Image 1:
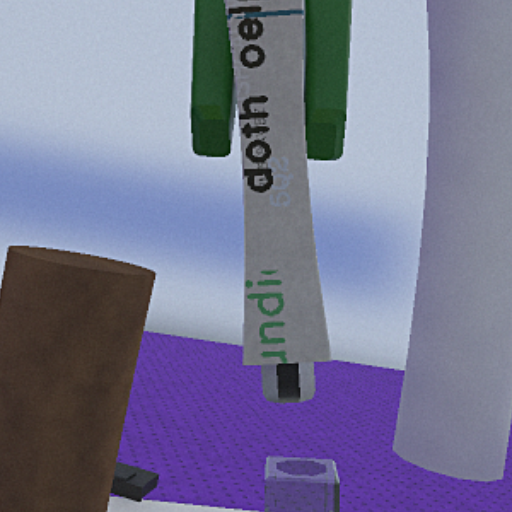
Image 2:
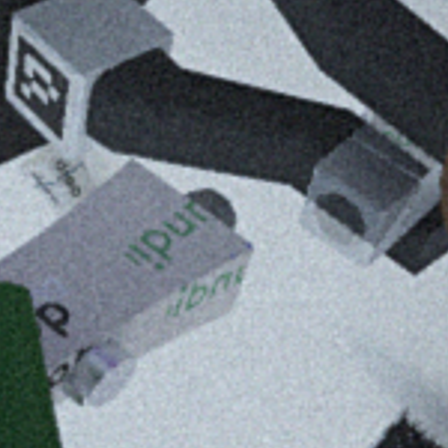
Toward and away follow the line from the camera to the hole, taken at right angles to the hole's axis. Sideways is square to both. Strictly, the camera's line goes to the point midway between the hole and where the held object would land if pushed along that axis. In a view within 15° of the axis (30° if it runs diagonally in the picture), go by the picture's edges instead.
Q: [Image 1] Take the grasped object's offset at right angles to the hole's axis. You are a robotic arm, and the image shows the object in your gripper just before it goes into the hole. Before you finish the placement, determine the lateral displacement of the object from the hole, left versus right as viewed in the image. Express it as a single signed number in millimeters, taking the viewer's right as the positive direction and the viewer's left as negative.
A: -1.8 mm
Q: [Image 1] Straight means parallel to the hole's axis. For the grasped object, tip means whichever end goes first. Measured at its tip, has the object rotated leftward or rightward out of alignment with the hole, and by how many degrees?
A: Rightward, 5.4°
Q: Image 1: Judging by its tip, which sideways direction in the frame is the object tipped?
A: Right
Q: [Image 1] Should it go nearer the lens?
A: No
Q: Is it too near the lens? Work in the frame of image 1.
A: Yes
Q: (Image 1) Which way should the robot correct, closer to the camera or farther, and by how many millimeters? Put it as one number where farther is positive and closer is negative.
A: +9.0 mm
